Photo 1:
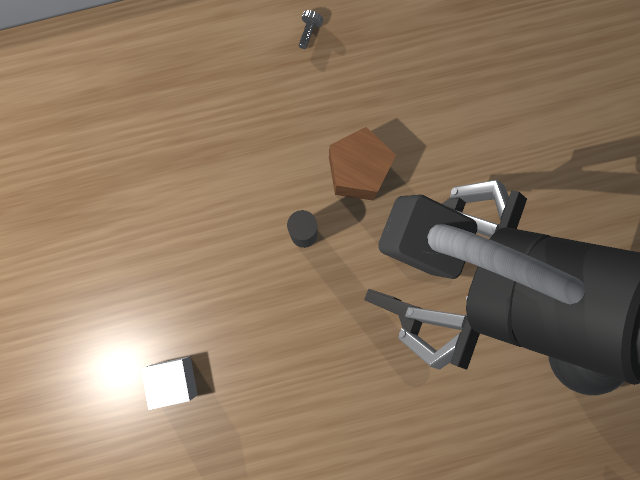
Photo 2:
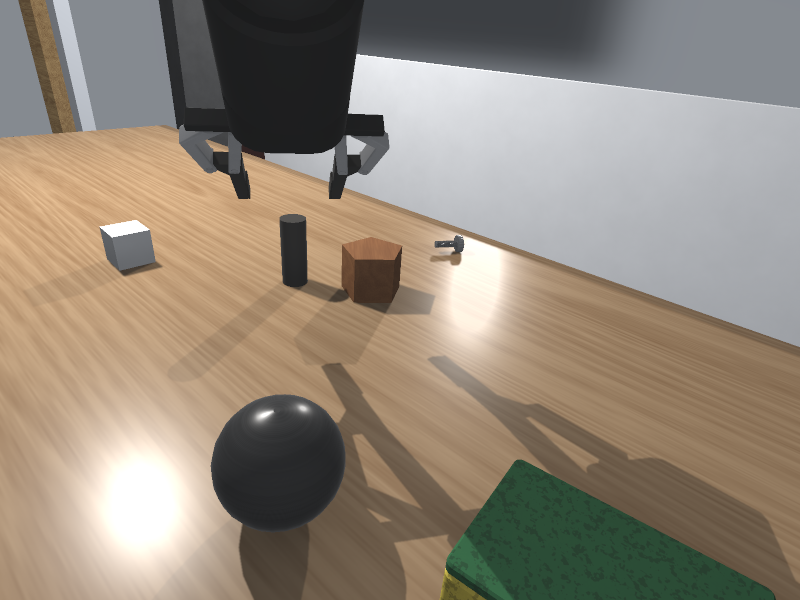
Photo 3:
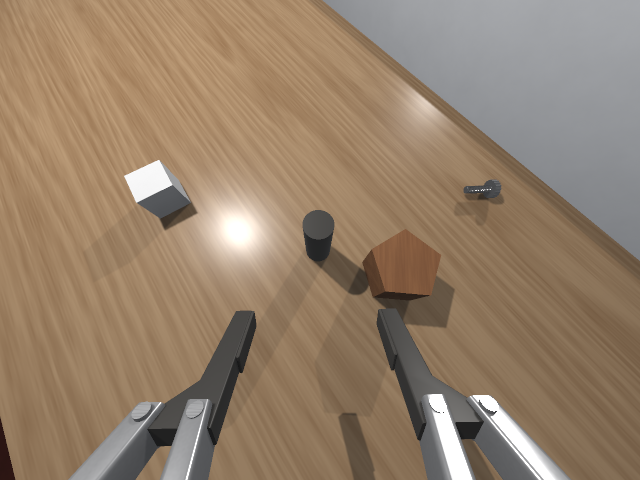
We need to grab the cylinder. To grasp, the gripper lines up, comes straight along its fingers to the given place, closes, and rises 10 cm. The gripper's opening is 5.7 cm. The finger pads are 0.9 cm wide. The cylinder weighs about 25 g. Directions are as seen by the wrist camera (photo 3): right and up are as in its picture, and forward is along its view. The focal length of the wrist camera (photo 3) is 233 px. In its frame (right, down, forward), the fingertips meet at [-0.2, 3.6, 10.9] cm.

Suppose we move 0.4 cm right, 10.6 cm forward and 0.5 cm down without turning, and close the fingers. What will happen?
The fingers miss it, and close on air.

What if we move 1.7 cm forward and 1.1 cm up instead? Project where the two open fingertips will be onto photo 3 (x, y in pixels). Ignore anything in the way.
[264, 287] and [369, 286]

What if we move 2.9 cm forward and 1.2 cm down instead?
[269, 322] and [365, 320]

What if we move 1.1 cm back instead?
[248, 326] and [383, 324]

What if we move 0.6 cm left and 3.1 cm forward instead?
[259, 300] and [354, 299]
